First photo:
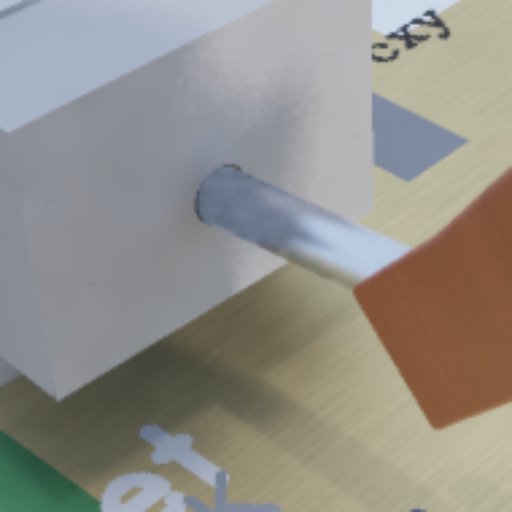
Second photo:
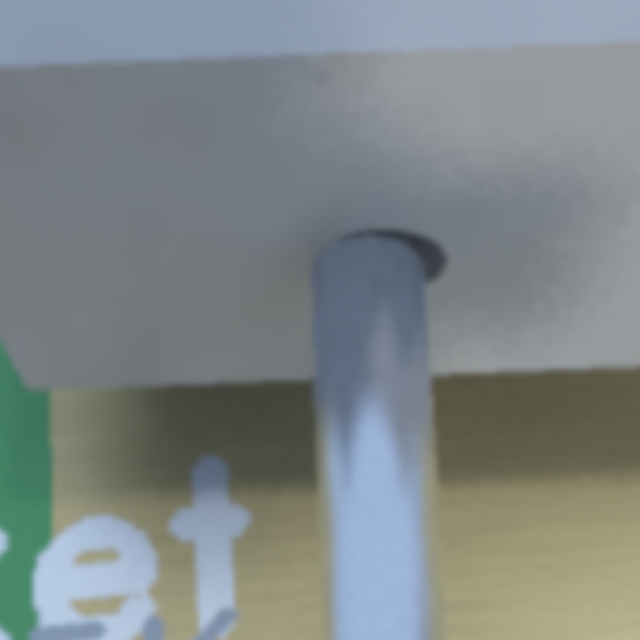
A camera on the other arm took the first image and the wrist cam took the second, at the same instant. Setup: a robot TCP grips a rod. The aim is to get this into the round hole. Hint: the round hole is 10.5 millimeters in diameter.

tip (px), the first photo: (220, 194)
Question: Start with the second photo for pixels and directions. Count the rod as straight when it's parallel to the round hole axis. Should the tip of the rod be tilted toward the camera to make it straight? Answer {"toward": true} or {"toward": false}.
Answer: {"toward": true}
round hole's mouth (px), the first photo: (220, 194)
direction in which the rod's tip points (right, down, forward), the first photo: [-0.73, -0.39, 0.56]
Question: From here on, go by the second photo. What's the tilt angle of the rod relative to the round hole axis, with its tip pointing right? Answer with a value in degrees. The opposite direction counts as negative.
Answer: -2
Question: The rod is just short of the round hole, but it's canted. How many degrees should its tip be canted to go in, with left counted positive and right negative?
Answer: -2°
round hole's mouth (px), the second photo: (385, 261)
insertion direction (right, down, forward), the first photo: [-0.71, -0.50, 0.50]
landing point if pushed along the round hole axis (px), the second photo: (367, 252)
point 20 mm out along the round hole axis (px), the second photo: (389, 478)
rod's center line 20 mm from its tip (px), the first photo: (310, 236)
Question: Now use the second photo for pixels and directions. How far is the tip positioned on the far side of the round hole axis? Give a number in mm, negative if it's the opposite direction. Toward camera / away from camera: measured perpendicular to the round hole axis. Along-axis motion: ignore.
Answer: -1.5
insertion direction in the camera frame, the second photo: [-0.04, -0.94, 0.35]
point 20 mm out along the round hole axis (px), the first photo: (307, 250)
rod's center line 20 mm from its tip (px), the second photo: (377, 477)
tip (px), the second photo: (367, 271)
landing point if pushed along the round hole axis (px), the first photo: (213, 190)
